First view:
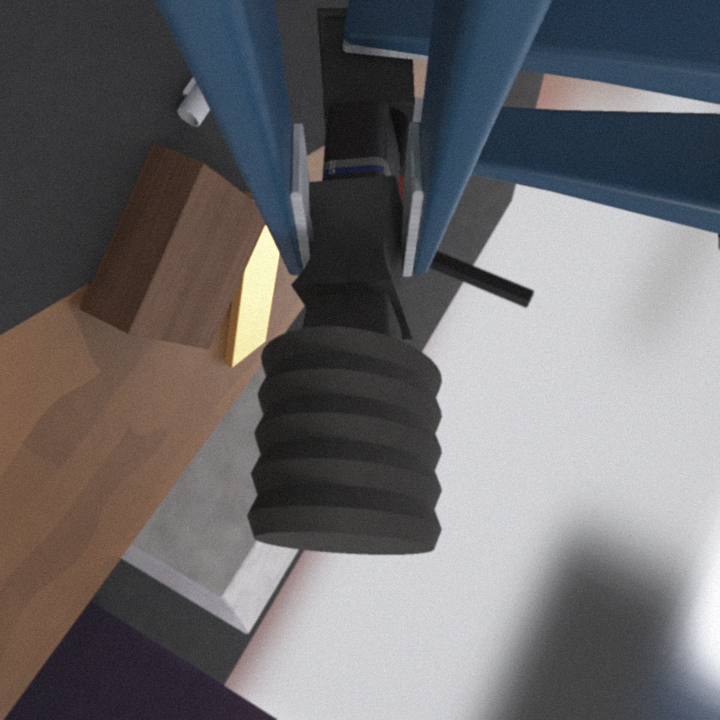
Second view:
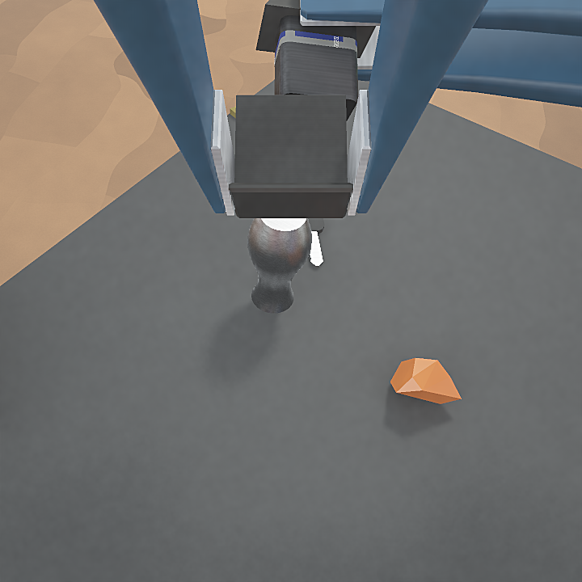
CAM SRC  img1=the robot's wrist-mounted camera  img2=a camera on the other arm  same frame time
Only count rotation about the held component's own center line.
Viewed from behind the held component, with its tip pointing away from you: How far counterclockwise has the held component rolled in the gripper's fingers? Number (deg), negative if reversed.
+11
